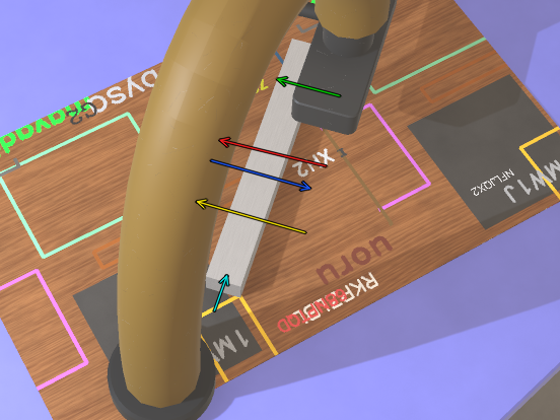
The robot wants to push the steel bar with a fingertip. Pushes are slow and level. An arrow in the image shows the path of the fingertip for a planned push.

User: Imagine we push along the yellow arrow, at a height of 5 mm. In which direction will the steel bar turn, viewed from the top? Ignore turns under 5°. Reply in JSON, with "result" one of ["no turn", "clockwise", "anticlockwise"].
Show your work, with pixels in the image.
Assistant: The push goes from (305, 232) to (197, 201).
In the image, it goes mostly left.
The center of mass is at (267, 162).
The push's line passes below the center of mass.
Pushing left, below the center of mass, turns it clockwise.
Answer: {"result": "clockwise"}
